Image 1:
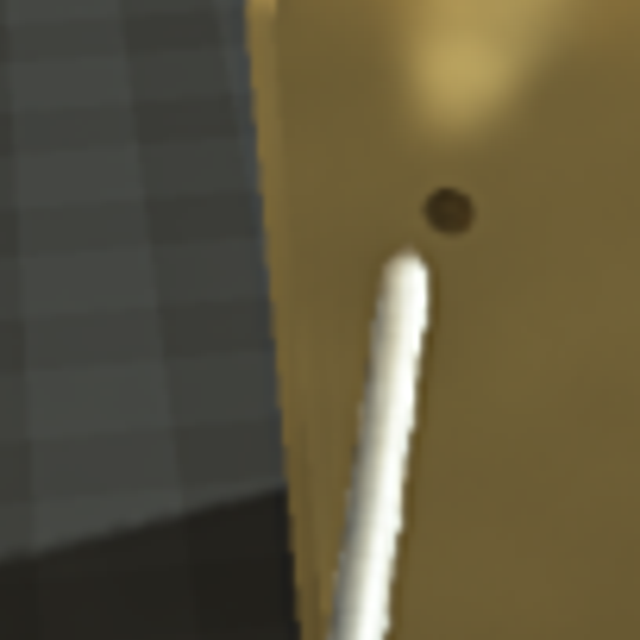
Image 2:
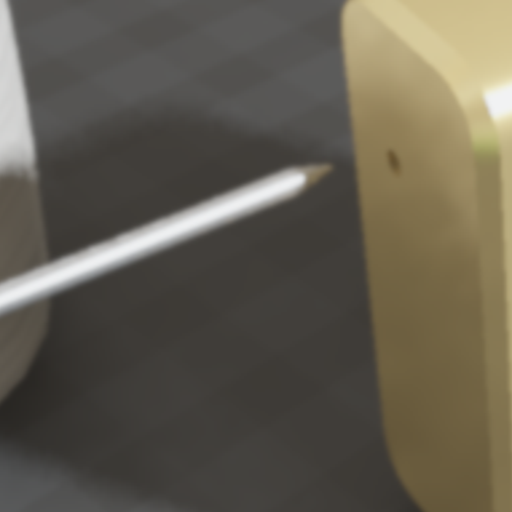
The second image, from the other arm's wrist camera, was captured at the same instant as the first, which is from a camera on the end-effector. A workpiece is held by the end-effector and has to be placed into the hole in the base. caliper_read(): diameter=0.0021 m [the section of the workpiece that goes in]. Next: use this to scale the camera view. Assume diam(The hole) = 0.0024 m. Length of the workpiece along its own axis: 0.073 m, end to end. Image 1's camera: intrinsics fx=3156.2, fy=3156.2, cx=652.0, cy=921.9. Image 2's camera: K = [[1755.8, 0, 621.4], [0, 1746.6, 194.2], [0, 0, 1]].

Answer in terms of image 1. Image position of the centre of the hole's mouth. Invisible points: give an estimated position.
(449, 212)

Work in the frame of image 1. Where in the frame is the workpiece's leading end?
(409, 245)

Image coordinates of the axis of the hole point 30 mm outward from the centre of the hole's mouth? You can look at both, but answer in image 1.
(378, 548)

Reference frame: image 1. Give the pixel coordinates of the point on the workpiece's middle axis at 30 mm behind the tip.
(358, 615)

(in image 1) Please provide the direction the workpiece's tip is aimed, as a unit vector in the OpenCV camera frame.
[0.01, -0.65, 0.76]

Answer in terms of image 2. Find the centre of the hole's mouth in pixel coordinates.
(394, 163)

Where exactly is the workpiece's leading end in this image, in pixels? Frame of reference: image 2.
(330, 167)

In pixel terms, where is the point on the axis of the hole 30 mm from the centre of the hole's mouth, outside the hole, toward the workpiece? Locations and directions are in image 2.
(48, 287)

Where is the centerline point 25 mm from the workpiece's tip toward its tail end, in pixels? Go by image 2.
(42, 283)

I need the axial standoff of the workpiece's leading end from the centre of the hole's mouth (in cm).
0.5 cm

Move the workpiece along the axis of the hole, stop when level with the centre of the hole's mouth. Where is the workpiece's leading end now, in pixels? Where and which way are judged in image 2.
(386, 147)

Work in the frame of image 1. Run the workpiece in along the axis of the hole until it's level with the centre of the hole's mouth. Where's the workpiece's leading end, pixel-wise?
(421, 194)

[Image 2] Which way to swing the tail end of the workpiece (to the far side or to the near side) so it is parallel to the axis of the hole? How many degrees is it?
far side, 1°

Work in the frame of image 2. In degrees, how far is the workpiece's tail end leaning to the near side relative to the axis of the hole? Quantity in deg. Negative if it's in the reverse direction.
+1

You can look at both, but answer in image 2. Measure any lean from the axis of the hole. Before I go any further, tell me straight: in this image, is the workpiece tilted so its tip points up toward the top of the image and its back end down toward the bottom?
Yes

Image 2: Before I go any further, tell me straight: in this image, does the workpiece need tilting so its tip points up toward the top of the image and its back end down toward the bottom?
No

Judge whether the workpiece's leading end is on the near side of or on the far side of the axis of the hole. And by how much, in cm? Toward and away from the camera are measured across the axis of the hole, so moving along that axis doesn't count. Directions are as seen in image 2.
far side, 0.1 cm

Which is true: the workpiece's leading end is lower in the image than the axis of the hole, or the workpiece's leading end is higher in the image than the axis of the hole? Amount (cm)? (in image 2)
higher, 0.2 cm

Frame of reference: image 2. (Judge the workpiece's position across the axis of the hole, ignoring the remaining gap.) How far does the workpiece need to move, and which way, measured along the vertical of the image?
2 mm toward the bottom
